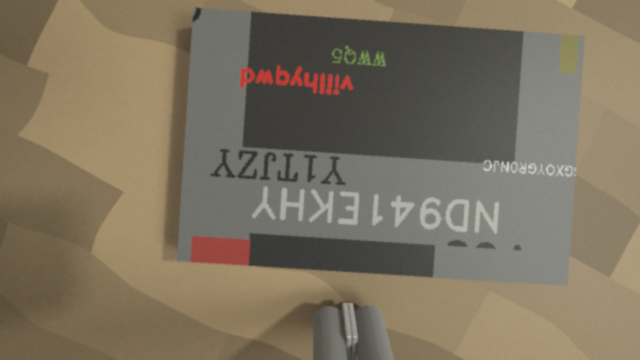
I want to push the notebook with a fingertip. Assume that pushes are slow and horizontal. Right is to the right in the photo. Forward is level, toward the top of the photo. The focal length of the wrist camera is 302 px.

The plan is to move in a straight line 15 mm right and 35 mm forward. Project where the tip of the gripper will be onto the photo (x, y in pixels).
(388, 218)

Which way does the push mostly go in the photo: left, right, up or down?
up

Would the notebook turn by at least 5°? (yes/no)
yes

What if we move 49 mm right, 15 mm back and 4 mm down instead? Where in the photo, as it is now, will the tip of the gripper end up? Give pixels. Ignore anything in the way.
(474, 349)
